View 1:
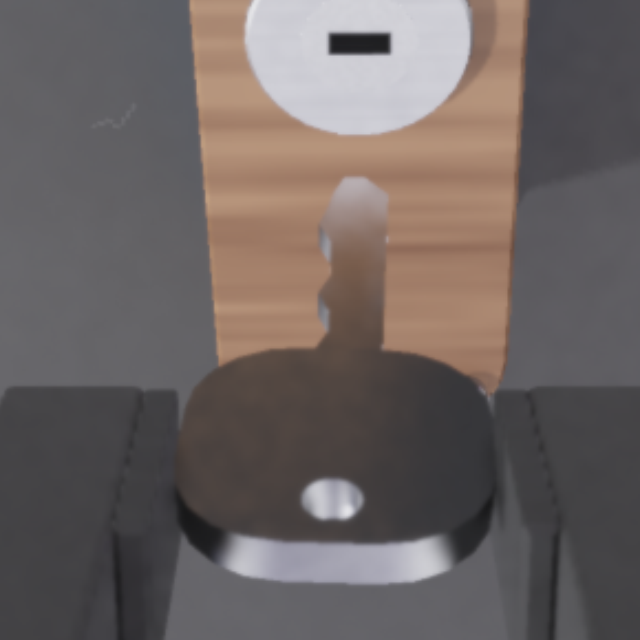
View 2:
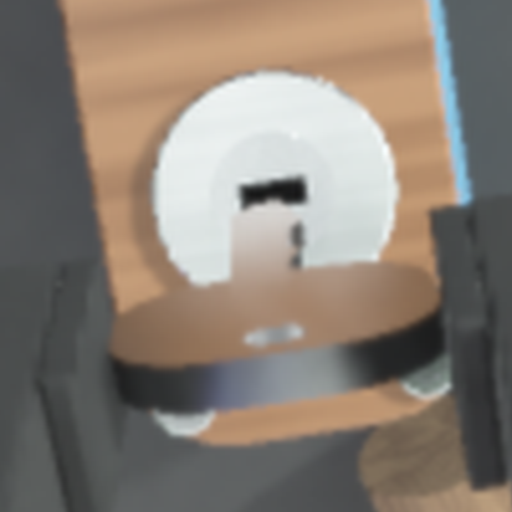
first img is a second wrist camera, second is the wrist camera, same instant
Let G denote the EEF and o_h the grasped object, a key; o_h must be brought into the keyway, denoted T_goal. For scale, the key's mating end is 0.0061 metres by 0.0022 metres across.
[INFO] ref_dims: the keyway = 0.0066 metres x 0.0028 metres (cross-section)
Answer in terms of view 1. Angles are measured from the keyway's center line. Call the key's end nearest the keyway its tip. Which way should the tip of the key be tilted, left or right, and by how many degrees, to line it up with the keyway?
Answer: Left, 2 degrees
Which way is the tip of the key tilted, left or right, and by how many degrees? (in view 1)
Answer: Right, 2 degrees
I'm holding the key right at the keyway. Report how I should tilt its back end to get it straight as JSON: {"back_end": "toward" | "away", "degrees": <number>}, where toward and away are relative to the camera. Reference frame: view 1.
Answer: {"back_end": "away", "degrees": 7}
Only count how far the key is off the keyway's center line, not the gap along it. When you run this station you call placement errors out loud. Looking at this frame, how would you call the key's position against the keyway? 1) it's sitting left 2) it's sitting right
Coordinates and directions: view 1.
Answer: 1
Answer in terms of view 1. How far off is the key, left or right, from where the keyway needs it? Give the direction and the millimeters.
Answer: 0.7 mm left
